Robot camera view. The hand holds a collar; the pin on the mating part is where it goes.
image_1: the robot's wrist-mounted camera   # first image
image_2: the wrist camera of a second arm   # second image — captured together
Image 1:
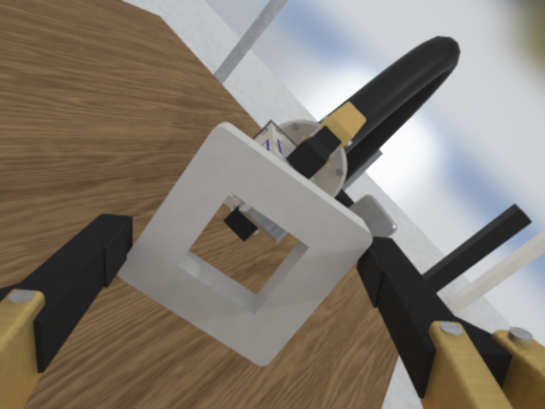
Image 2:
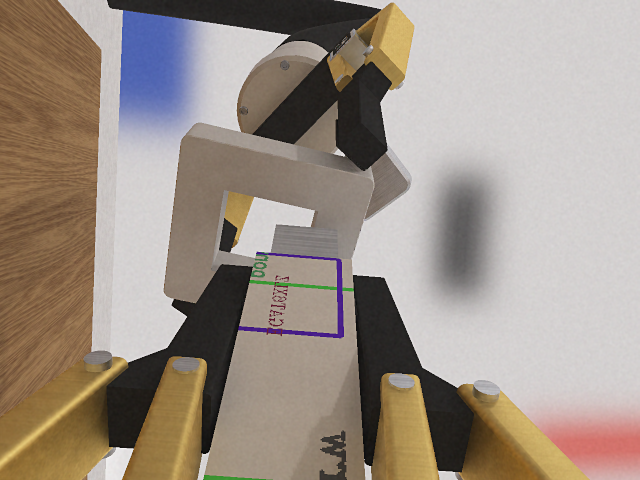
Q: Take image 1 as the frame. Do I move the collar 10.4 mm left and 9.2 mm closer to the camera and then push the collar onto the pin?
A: Not yet. That move goes the wrong way. Tilt the collar's rear end 2 degrees right and 2 degrees farther from the camera, pivoting on its leading end. Roll it 9 degrees clockwise, as seen from its rear end. Shift the collar 10.4 mm right and 9.2 mm closer to the camera. Then guide it straight on.

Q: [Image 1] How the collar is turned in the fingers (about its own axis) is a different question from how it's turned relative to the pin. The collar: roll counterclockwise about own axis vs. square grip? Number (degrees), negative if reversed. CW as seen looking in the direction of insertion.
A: -31
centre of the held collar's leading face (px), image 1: (246, 240)
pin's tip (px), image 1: (276, 211)
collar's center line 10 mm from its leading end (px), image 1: (243, 251)
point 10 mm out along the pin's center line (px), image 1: (277, 221)
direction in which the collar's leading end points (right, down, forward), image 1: [0.02, -0.28, 0.96]
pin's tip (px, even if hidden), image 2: (304, 249)
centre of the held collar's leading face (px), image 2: (262, 241)
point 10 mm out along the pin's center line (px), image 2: (306, 233)
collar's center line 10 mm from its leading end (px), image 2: (266, 228)
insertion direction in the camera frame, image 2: [-0.02, 0.51, -0.86]
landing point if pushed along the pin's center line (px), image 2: (261, 248)
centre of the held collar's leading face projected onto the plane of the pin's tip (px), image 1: (246, 235)
